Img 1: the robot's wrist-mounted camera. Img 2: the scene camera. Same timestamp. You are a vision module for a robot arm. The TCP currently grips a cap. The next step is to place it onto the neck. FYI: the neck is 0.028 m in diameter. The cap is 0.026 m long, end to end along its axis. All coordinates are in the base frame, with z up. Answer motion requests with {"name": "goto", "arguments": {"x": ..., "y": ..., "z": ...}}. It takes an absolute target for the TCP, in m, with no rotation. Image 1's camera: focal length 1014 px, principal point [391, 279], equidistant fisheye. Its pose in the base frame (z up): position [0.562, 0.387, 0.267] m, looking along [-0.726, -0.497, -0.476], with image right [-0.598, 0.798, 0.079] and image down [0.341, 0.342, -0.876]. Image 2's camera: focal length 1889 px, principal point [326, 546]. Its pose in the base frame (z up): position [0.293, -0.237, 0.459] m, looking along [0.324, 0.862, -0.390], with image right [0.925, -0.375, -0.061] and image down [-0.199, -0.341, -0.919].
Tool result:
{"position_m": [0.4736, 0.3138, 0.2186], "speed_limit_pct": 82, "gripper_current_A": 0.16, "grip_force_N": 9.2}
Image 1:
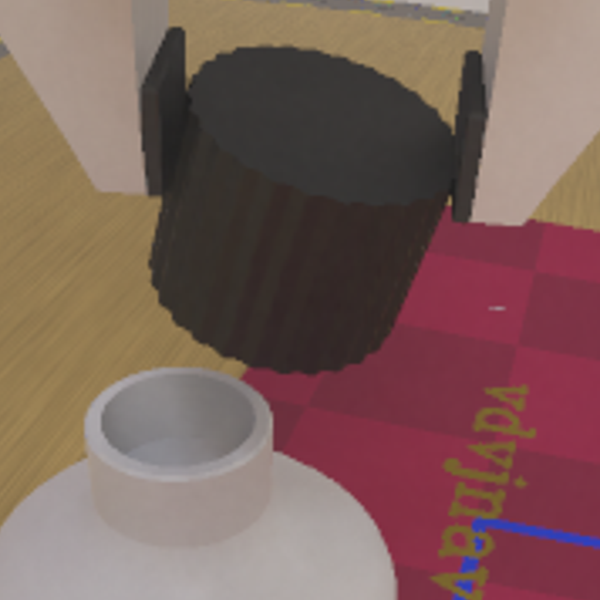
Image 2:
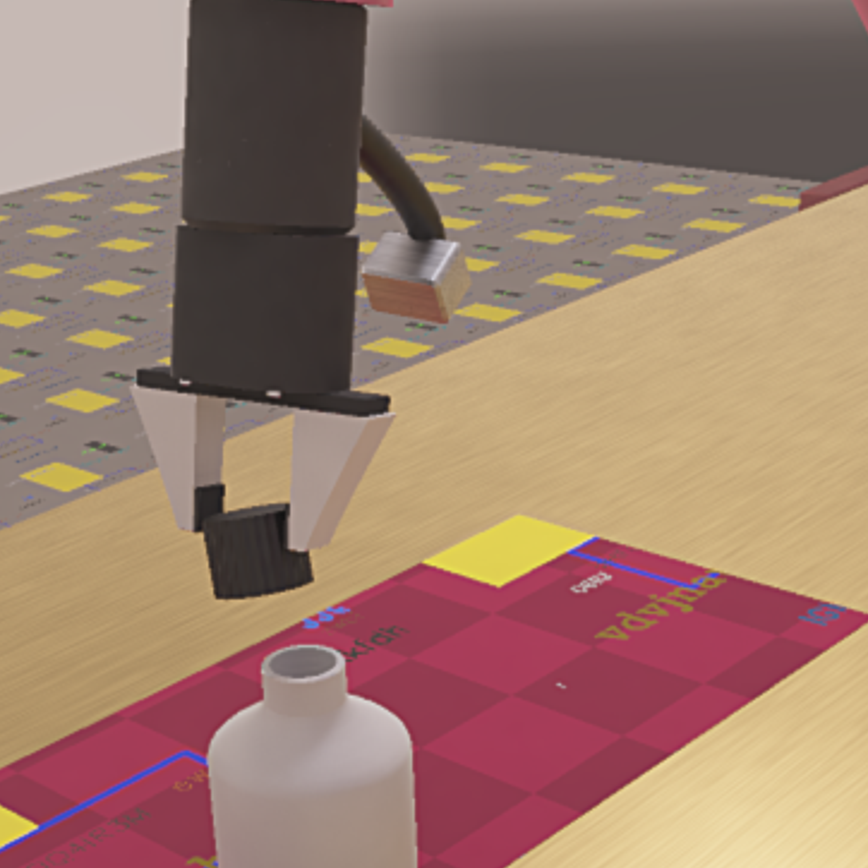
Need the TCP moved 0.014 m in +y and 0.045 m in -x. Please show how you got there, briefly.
Now at [0.4736, 0.3138, 0.2186]
Move by [-0.0450, 0.0140, 0.0000]
x: 0.4736 - 0.0450 = 0.4286
y: 0.3138 + 0.0140 = 0.3278
z: 0.2186 + 0.0000 = 0.2186
Answer: {"name": "goto", "arguments": {"x": 0.4286, "y": 0.3278, "z": 0.2186}}

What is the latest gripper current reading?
0.16 A
